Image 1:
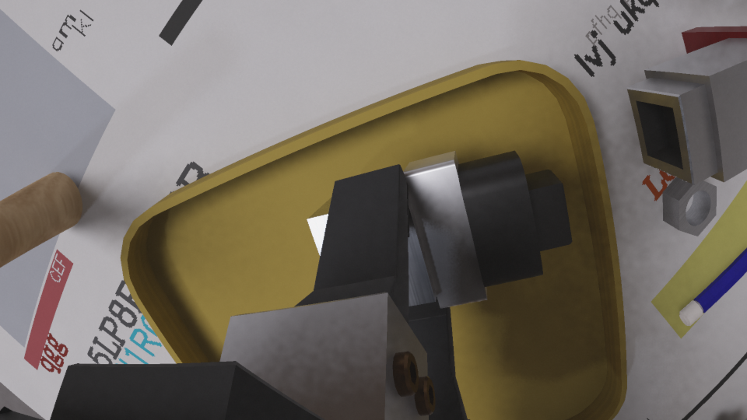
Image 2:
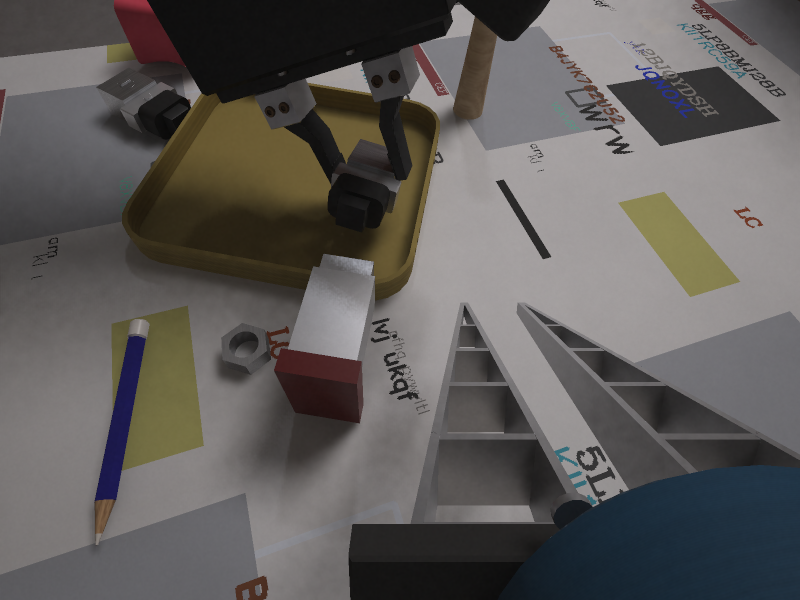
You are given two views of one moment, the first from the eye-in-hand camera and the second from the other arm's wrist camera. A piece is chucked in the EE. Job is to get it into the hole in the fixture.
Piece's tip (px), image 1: (561, 204)
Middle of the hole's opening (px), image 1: (659, 133)
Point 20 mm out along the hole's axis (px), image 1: (593, 163)
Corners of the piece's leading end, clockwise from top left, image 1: (551, 170), (562, 183), (572, 241), (560, 221)
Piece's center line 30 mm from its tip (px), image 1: (435, 233)
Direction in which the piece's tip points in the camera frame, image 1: [0.93, -0.22, -0.29]
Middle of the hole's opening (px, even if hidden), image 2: (349, 271)
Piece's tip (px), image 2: (350, 217)
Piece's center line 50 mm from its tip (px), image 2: (377, 165)
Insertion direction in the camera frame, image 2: [-0.15, 0.85, -0.51]
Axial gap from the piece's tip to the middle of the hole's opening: 30 mm
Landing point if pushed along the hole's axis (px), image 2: (335, 269)
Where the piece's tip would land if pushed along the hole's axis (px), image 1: (662, 157)
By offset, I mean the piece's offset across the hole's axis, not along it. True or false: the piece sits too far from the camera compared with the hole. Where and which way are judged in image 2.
True
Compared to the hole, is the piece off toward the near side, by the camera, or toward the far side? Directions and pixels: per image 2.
Toward the far side, 2 mm.
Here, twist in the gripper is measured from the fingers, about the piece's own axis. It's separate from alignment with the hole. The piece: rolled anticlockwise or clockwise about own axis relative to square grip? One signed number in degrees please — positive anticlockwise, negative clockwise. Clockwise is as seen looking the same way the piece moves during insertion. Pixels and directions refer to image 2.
+29.9
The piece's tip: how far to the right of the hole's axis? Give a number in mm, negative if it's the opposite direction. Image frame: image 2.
-6
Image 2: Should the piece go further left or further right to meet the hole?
right
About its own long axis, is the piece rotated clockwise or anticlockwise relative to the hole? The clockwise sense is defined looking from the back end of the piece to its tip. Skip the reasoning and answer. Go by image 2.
Anticlockwise
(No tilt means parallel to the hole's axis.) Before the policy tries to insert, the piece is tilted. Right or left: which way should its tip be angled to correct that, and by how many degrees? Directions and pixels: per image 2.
Right, 7.7 degrees
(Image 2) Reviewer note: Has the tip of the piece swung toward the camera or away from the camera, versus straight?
The tip has swung 11.1° toward the camera.
